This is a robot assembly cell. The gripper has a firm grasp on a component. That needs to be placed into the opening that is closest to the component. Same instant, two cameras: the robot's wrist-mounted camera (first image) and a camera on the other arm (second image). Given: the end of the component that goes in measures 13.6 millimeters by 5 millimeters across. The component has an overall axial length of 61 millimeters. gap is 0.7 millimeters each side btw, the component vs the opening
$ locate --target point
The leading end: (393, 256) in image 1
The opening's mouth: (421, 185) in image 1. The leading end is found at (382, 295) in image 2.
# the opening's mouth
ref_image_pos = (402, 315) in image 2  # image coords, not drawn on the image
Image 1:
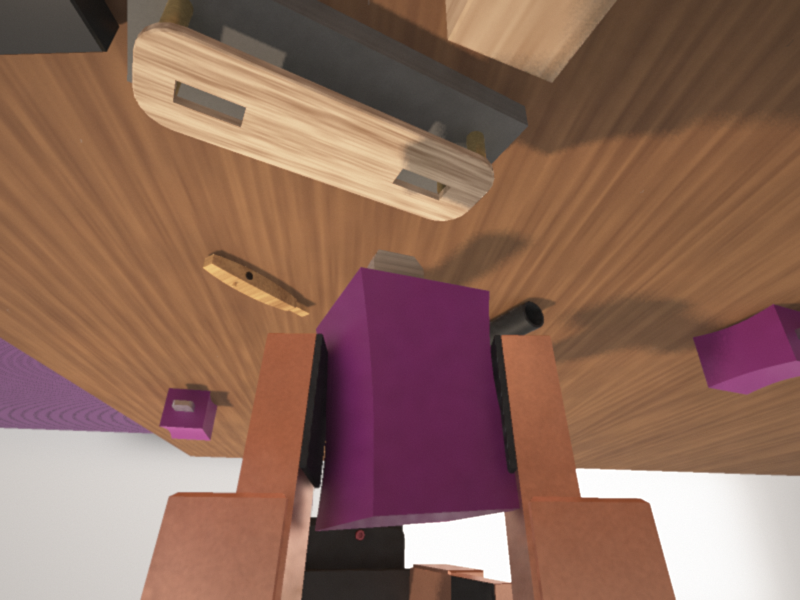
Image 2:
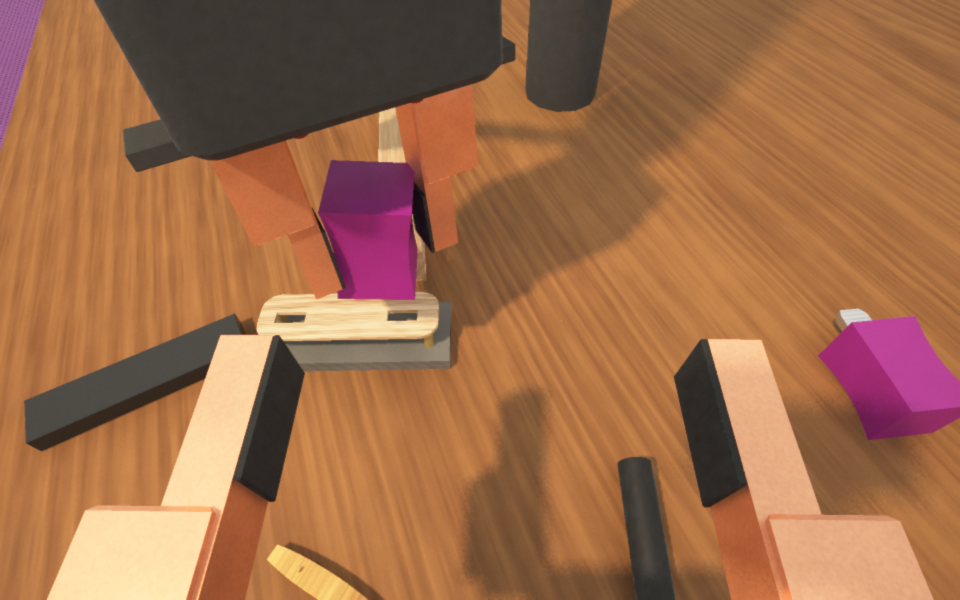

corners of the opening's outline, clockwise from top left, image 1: (402, 168), (451, 187), (438, 200), (391, 183)
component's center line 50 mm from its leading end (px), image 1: (412, 462)
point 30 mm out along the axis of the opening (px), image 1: (422, 279)
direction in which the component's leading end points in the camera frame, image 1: [-0.08, -0.88, 0.47]
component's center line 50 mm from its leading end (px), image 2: (372, 209)
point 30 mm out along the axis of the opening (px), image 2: (393, 276)
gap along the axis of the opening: 22.3 mm
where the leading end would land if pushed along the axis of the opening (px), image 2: (389, 323)
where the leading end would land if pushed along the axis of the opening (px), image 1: (395, 189)

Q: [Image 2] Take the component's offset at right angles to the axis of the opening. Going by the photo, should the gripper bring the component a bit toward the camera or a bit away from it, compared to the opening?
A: A bit away from the camera, 3.1 mm.

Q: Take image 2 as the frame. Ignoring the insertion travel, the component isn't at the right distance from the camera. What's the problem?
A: It's too close to the camera.

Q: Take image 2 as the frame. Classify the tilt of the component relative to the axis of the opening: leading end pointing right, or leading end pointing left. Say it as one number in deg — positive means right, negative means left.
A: -5

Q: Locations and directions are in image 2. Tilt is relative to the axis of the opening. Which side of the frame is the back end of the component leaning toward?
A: Right

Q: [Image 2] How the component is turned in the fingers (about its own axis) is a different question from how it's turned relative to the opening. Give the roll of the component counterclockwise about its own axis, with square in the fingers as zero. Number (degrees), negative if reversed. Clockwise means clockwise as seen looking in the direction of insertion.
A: -26

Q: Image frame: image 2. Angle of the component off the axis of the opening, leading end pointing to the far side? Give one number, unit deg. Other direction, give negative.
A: -1
